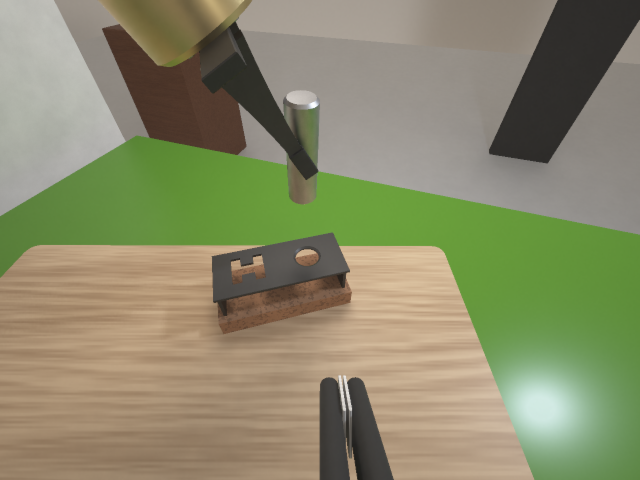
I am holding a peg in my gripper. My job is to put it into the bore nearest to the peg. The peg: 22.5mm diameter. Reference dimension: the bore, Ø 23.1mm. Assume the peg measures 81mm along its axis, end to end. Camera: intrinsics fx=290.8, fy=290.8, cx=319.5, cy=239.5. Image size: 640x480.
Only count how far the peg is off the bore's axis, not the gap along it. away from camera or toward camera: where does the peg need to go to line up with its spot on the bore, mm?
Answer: toward camera, 3.2 mm
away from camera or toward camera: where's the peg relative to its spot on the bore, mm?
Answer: away from camera, 3.2 mm
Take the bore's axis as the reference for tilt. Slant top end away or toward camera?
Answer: away
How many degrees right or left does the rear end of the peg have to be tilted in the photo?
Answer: 2° left.
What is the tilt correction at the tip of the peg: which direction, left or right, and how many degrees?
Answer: Right, 2°
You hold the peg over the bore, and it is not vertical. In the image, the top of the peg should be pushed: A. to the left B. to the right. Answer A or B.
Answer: A
